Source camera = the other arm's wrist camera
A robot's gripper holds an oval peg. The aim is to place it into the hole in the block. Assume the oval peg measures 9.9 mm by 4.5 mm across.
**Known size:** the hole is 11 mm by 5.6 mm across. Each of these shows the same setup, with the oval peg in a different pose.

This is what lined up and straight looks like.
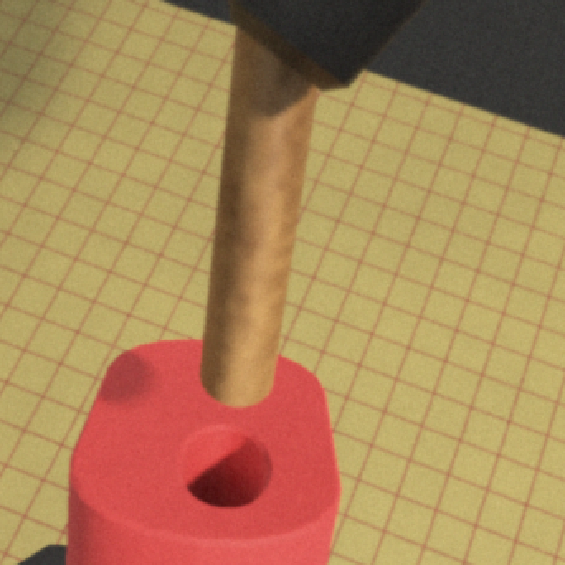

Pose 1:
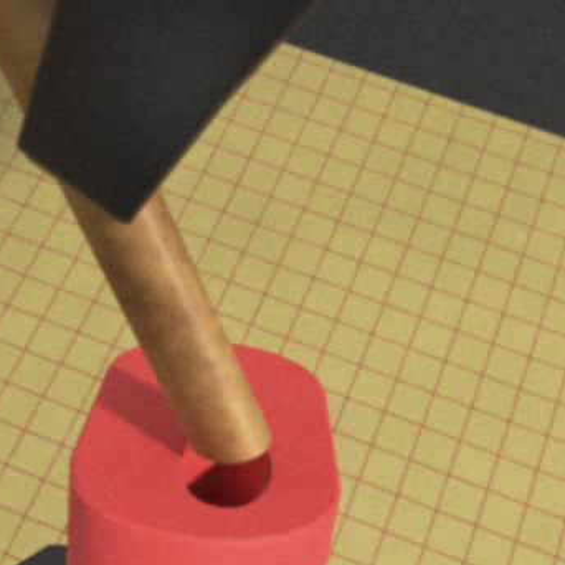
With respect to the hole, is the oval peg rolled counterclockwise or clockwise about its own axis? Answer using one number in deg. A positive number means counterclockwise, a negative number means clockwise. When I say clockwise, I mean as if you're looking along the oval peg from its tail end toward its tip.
26
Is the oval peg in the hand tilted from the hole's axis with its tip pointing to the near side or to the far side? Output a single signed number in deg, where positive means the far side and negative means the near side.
-2
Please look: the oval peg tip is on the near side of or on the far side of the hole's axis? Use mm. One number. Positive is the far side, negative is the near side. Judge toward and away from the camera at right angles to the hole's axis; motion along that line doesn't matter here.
0
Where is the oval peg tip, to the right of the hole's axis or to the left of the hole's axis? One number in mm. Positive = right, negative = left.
0
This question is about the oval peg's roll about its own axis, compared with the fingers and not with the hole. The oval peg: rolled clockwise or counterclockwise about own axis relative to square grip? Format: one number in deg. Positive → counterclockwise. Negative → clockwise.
26
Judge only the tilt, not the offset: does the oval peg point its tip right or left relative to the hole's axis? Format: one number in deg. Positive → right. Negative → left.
31
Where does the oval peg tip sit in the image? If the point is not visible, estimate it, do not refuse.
(228, 438)
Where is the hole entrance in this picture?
(225, 462)
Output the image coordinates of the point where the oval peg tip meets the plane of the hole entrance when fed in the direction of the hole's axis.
(225, 462)
